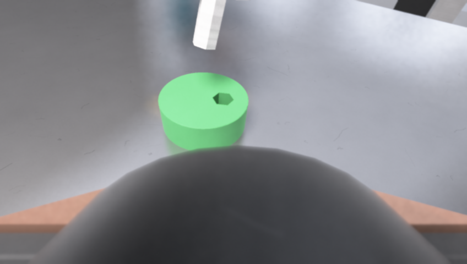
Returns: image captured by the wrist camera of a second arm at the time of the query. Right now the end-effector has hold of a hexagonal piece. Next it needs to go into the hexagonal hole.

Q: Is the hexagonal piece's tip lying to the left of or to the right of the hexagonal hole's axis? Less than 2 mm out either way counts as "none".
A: Left

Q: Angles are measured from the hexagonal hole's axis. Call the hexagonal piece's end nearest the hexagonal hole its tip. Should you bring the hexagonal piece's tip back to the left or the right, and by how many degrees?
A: The right, 12°

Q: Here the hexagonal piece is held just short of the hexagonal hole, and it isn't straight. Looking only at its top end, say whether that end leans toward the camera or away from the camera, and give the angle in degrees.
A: Away from the camera, 13°

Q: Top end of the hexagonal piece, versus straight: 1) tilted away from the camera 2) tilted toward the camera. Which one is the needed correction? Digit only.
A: 2

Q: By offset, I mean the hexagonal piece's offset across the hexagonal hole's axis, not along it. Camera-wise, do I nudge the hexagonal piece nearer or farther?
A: nearer

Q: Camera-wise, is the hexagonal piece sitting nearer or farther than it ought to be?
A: farther
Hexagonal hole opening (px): [223, 98]
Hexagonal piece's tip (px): [204, 45]
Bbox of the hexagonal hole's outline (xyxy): [212, 92, 233, 105]
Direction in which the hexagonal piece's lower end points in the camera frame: [-0.26, 0.82, 0.52]
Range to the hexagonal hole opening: 16.1 cm
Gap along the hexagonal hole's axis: 32 mm
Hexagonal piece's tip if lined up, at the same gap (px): [225, 54]
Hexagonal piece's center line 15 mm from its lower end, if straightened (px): [203, 19]
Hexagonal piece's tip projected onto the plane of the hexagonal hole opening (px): [204, 90]
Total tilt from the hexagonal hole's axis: 17°
